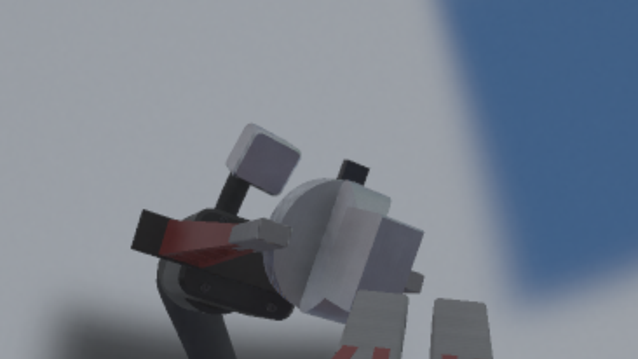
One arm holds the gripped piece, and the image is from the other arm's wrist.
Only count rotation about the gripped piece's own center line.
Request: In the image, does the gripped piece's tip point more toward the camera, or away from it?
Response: toward
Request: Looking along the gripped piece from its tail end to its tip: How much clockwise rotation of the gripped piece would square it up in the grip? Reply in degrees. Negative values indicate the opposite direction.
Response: -1
